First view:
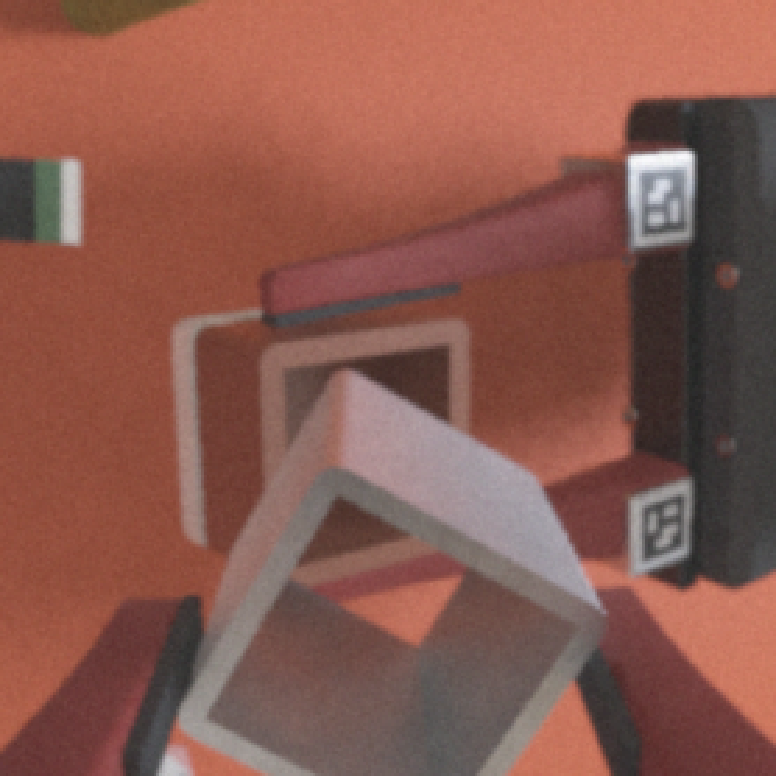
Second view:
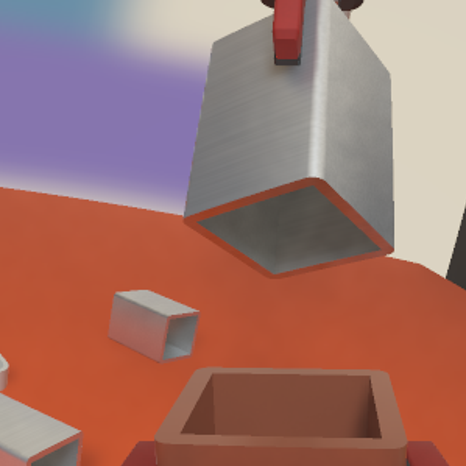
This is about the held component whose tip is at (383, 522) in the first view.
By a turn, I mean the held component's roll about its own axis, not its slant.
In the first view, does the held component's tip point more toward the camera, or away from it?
away
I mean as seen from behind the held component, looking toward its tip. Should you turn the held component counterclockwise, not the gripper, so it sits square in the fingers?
yes
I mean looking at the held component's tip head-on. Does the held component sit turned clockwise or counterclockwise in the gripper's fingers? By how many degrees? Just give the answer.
counterclockwise, 31.5 deg
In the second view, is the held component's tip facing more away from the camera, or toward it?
toward
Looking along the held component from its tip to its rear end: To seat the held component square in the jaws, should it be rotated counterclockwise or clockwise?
clockwise
